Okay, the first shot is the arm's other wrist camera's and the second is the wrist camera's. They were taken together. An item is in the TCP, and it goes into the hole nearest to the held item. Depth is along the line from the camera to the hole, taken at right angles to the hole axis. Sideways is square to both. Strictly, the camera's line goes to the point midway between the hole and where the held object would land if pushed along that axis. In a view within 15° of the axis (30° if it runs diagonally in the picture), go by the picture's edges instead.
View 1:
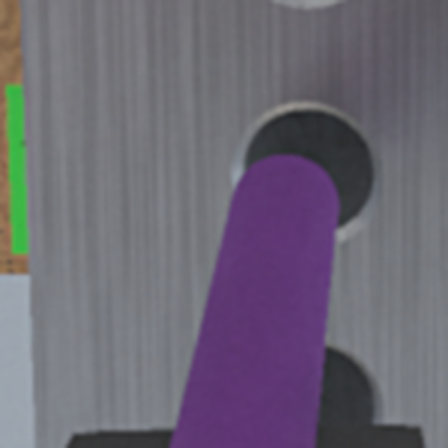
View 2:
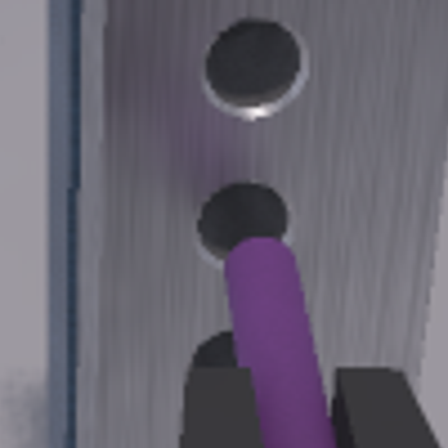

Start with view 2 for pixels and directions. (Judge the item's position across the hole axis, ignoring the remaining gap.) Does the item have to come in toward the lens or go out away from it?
in
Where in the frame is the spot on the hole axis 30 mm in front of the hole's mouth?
(305, 385)
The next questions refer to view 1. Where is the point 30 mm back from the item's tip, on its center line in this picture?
(245, 434)
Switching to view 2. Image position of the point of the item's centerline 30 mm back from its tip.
(291, 438)
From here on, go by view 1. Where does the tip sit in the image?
(284, 206)
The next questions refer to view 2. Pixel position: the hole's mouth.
(244, 226)
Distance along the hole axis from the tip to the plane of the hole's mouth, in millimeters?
7.6 mm
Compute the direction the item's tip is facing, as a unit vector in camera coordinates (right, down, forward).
[0.00, -0.48, 0.88]
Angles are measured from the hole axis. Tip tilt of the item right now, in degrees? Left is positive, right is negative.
-5.5°
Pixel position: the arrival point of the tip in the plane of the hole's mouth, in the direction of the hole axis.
(246, 232)
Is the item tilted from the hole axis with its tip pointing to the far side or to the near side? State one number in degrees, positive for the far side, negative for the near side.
2.8
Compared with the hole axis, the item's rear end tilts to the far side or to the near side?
near side
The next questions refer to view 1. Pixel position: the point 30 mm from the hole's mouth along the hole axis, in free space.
(221, 373)
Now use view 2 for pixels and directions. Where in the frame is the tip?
(260, 268)
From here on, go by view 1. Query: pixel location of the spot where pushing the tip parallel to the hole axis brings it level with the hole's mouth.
(303, 165)
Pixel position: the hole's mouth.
(307, 175)
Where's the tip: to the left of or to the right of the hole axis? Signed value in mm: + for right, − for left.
-0.6
